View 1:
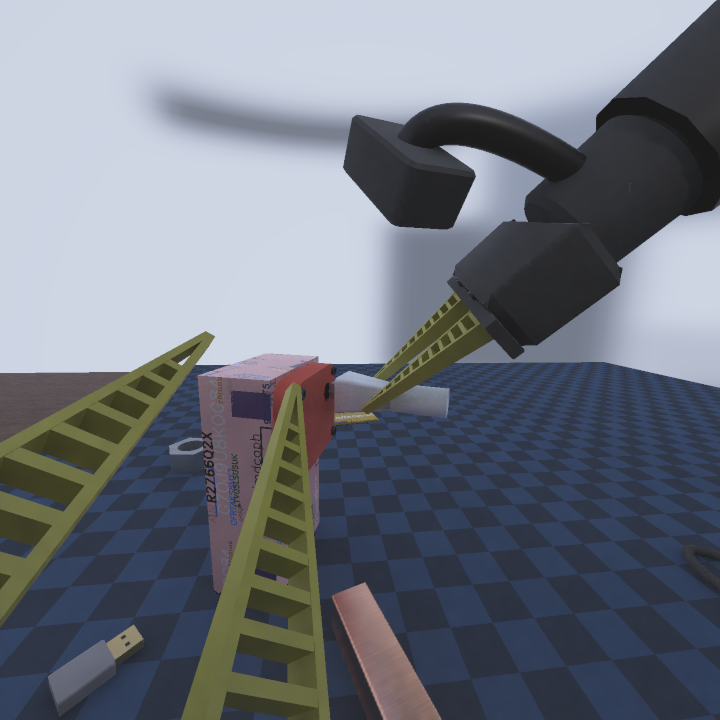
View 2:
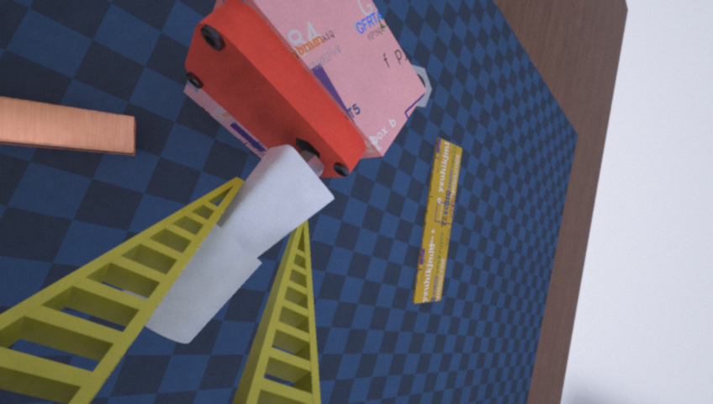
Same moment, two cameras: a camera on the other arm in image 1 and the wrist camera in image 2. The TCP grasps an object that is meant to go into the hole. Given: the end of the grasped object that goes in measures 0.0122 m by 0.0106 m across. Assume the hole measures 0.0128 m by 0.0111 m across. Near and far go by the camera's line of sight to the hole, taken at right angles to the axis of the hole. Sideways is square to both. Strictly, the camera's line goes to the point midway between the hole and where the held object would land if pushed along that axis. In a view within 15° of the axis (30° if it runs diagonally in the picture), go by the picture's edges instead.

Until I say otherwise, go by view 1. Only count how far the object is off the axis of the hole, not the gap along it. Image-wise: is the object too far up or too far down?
Too far up
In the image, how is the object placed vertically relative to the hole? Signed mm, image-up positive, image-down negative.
+1.4 mm
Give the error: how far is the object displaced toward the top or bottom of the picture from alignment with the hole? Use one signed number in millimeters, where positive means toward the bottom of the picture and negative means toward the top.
-1.4 mm
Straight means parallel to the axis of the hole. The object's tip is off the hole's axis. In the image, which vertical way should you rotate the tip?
Down
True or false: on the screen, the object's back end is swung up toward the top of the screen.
False
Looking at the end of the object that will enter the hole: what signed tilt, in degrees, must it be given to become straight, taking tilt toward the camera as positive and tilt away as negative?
7°
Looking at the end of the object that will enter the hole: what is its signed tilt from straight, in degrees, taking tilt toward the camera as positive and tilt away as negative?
-7°
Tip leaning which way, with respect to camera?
Away from the camera.
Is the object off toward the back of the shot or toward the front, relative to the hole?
Toward the back
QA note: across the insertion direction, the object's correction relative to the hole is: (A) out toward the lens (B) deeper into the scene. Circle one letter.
A
